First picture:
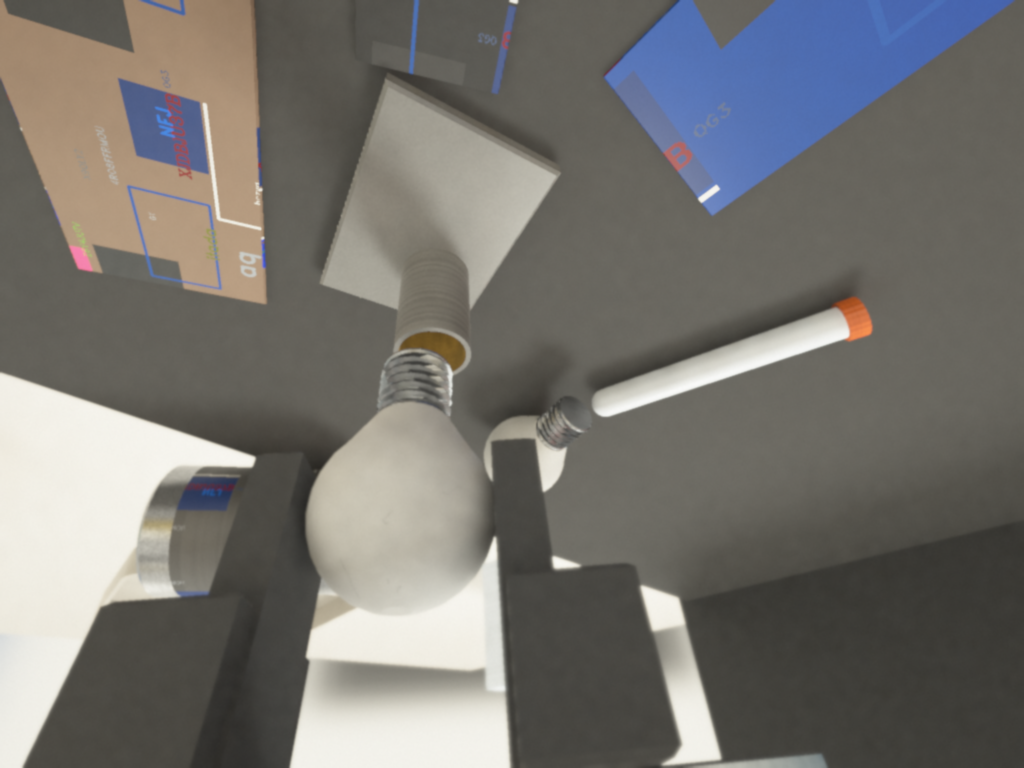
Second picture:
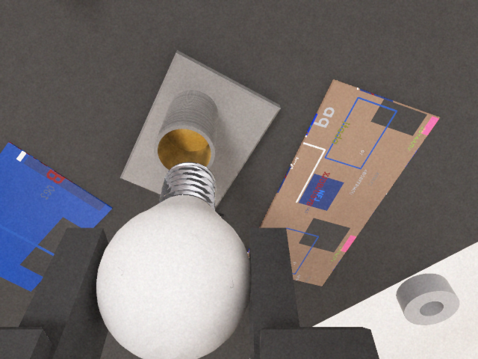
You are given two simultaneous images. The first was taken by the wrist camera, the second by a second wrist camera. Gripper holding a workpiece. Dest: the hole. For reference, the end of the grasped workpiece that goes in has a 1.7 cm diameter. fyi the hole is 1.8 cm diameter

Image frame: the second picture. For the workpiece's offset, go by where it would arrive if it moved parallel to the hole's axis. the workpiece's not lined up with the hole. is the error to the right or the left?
to the right

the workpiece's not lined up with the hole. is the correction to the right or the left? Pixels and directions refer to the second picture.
to the left

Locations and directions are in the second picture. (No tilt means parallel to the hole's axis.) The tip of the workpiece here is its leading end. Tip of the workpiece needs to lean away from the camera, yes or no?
Yes

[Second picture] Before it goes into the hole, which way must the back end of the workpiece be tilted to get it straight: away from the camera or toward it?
The back end must be tilted 2.8° toward the camera.

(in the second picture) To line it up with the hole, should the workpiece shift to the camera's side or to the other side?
the camera's side

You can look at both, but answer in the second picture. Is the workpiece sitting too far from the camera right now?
Yes
